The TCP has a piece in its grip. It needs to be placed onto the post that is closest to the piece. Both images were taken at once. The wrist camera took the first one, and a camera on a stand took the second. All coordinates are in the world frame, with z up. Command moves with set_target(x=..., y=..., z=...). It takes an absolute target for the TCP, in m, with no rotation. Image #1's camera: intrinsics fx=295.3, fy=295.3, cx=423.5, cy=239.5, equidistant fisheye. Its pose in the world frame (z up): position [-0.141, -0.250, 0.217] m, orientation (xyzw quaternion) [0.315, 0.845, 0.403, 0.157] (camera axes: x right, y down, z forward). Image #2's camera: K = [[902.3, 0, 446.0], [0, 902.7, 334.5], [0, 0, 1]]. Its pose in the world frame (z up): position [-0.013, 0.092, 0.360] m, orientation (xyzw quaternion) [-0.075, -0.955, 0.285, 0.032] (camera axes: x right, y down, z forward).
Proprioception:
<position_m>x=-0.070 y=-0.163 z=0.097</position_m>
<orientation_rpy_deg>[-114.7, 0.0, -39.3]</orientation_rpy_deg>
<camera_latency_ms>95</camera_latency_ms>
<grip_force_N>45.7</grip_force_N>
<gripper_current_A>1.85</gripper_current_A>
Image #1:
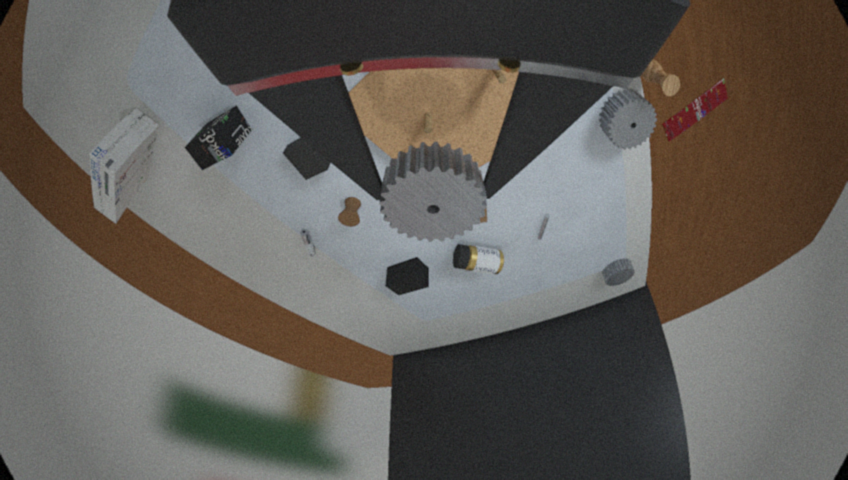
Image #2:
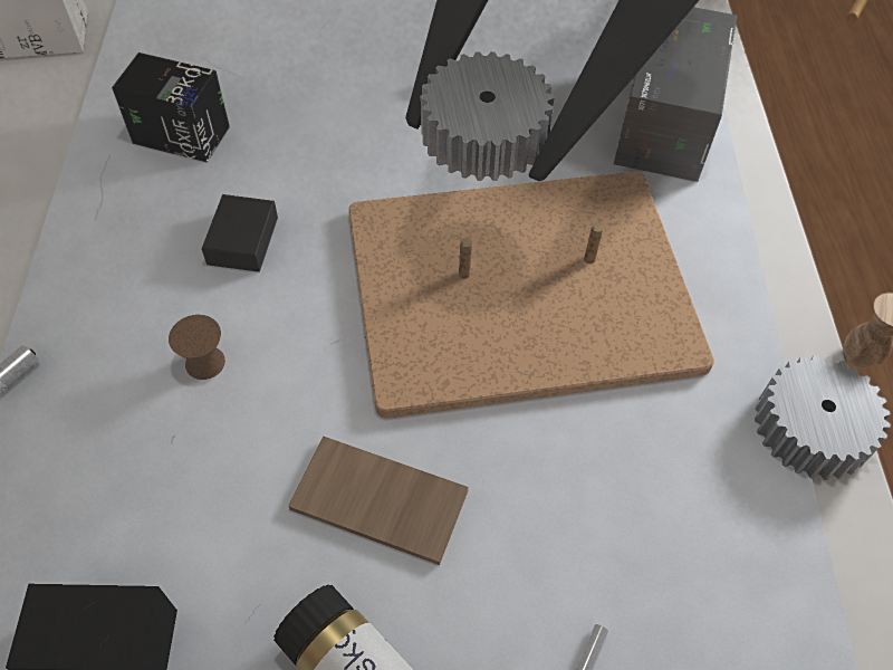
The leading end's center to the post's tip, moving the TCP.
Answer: set_target(x=-0.064, y=-0.160, z=0.032)
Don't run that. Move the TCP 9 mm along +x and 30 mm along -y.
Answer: set_target(x=-0.061, y=-0.193, z=0.097)
